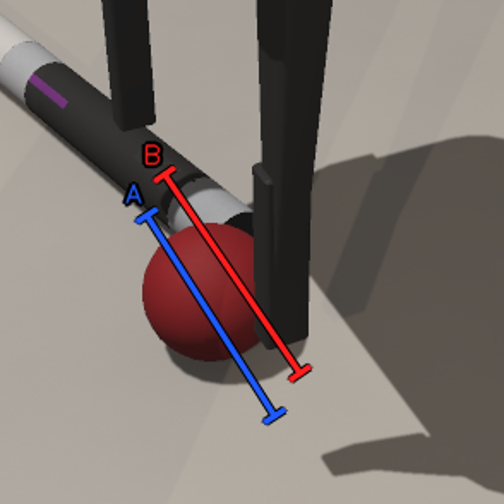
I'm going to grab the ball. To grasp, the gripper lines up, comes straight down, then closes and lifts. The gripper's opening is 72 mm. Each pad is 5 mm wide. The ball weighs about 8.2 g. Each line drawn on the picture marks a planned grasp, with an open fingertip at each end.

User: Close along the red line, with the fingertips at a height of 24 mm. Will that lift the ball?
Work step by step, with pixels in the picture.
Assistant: Open fingertips: [164, 174] and [300, 373]
Way in: clear.
The fingers overlap it by 5 mm from their tips.
They meet a corner or a slope.
That's too steep for friction to hold.
Answer: No
